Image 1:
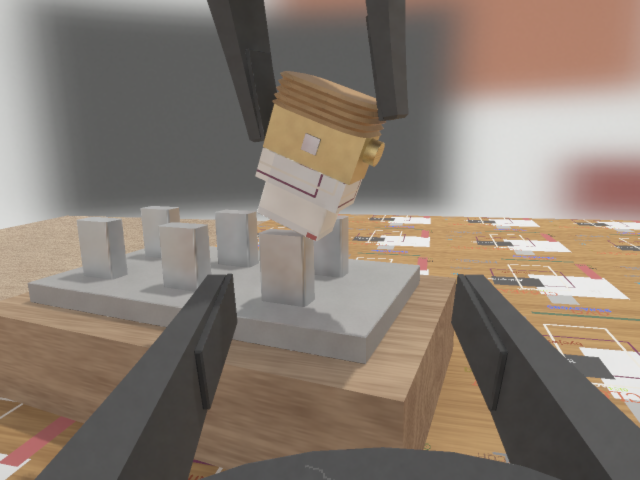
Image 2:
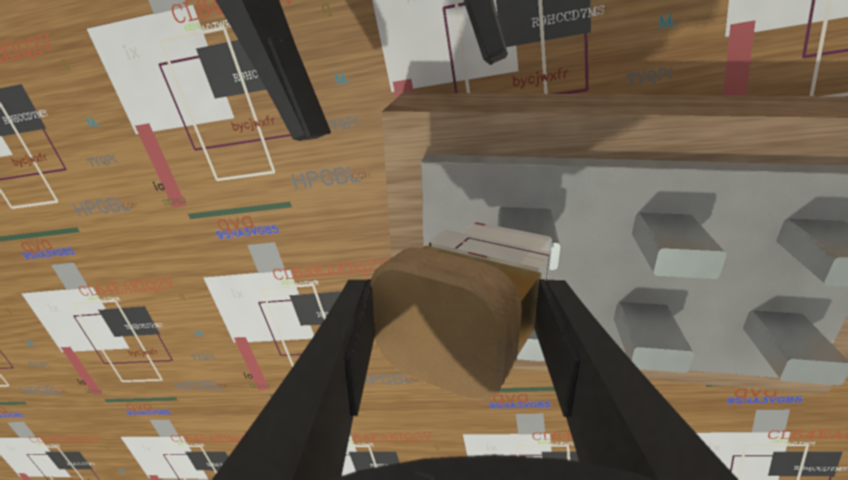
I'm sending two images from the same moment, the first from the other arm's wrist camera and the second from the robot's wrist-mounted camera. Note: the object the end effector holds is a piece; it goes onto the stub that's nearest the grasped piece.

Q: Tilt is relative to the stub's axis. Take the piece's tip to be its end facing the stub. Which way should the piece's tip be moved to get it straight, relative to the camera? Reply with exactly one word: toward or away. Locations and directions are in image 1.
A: toward
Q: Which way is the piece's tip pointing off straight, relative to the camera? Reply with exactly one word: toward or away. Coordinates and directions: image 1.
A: away
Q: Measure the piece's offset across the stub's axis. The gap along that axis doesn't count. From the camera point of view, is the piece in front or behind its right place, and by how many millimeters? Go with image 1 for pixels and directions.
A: In front, 7.3 mm
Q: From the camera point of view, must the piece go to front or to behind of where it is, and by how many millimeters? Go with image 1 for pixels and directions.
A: To behind, 7.3 mm
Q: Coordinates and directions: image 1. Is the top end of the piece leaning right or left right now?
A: Right
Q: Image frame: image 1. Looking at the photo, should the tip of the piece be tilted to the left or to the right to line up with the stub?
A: To the right.
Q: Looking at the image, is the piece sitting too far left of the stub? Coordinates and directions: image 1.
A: No
